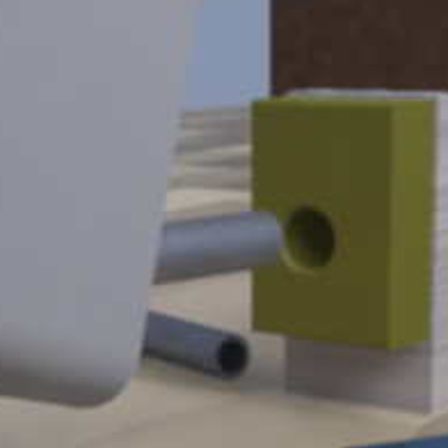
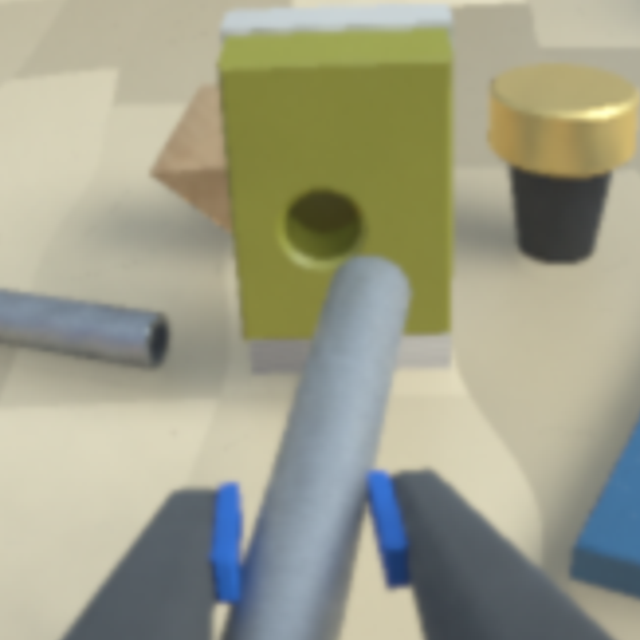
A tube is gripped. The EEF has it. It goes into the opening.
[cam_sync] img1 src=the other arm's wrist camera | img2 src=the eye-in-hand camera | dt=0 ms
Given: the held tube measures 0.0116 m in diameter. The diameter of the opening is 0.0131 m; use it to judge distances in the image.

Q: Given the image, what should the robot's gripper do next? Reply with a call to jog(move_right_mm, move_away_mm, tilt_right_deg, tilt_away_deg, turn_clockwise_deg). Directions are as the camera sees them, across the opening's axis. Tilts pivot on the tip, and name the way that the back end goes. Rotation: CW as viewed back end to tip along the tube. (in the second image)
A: jog(-7.6, 4.2, 8, -1, 0)
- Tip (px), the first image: (261, 238)
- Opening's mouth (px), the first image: (306, 239)
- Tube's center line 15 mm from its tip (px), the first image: (208, 246)
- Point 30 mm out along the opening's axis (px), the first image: (224, 255)
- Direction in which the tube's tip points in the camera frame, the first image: [0.72, -0.16, 0.68]
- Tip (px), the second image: (369, 291)
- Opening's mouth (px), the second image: (322, 229)
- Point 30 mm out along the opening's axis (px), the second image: (317, 323)
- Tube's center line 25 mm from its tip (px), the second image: (344, 390)
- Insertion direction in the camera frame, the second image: [-0.02, -0.56, 0.83]
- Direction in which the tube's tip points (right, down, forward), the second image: [0.12, -0.56, 0.82]
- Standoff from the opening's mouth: 27.7 mm
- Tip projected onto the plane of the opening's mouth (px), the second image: (368, 207)
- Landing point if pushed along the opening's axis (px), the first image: (336, 224)
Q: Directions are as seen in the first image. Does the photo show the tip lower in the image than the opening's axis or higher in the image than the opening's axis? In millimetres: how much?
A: 1.9 mm higher
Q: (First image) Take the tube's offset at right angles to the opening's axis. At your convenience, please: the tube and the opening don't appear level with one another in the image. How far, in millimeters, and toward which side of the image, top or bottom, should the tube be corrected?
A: Toward the bottom, 1.9 mm
